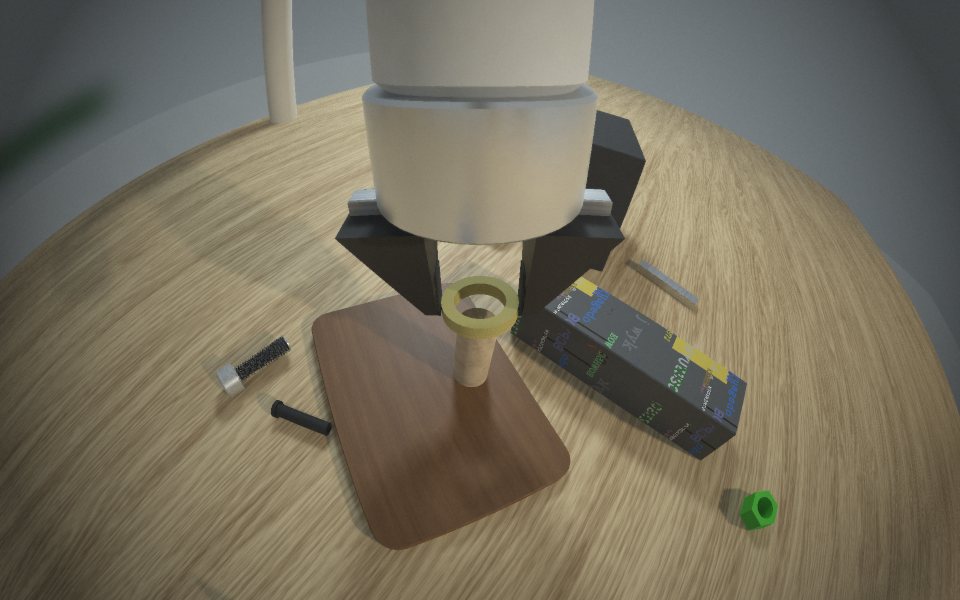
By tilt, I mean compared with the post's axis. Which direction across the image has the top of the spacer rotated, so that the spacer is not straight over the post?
Left

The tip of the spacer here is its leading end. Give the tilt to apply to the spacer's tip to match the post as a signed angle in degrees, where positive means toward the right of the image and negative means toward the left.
-7°

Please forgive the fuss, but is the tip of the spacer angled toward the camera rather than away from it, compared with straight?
Yes

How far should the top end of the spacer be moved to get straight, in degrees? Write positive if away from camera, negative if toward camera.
-2°

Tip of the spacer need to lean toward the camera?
No

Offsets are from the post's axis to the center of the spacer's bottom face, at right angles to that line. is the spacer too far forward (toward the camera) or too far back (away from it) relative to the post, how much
too far back, 2.0 mm
